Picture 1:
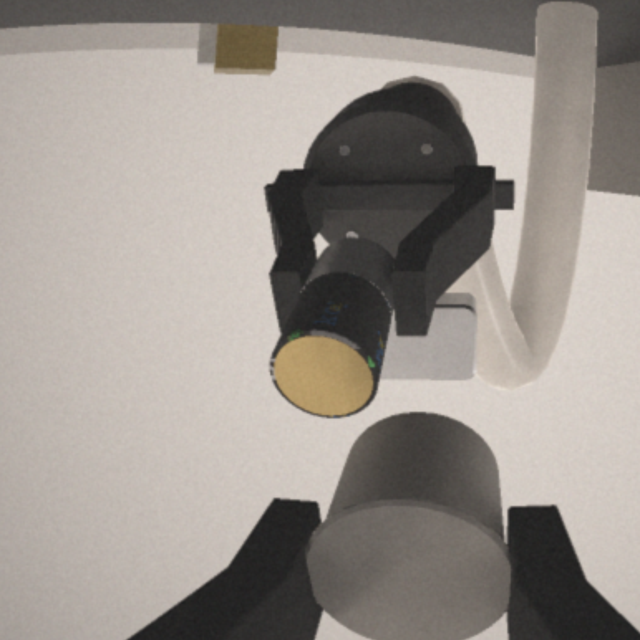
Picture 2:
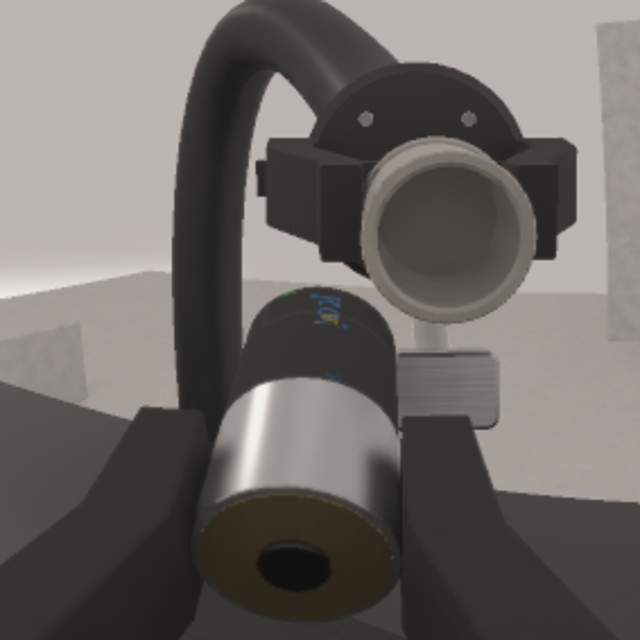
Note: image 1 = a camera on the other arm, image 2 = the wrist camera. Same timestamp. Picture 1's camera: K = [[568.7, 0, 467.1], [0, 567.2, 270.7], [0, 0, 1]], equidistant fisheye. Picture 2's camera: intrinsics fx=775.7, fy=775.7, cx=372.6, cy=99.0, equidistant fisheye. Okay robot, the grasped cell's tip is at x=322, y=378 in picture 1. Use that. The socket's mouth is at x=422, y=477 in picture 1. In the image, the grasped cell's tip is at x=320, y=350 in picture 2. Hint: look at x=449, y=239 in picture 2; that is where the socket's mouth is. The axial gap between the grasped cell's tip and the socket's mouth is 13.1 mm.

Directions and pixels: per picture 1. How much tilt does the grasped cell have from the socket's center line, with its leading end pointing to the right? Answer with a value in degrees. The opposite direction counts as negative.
+5

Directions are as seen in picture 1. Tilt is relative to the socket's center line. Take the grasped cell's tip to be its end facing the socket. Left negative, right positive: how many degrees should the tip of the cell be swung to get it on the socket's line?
-5°

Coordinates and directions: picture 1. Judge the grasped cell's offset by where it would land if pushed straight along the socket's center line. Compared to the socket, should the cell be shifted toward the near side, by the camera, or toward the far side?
Toward the far side, 9 mm.

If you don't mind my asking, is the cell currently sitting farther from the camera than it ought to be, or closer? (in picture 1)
closer
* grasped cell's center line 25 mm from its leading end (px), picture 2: x=309, y=439
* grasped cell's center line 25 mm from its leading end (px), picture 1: x=342, y=319
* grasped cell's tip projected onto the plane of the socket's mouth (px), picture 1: x=308, y=403
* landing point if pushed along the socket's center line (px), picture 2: x=325, y=330

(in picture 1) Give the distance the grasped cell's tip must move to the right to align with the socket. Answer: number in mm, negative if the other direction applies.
+28

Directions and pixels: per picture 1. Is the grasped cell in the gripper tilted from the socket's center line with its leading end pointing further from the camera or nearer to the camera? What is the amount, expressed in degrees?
14° further

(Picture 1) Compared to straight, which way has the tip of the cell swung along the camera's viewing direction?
Away from the camera
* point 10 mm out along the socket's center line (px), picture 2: x=455, y=248
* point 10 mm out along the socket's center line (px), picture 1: x=425, y=454

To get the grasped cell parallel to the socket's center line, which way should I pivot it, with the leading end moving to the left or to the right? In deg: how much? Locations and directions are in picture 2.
0°
